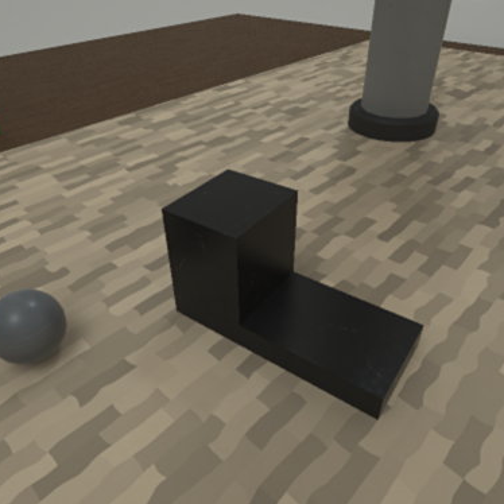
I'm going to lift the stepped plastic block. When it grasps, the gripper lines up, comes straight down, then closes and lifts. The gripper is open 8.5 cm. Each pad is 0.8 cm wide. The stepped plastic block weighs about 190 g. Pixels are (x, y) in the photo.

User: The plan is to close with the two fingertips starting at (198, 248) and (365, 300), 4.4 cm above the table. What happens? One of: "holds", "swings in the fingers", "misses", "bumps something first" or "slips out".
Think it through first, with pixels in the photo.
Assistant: Way in: a finger hits the stepped plastic block at (189, 213).
Answer: bumps something first
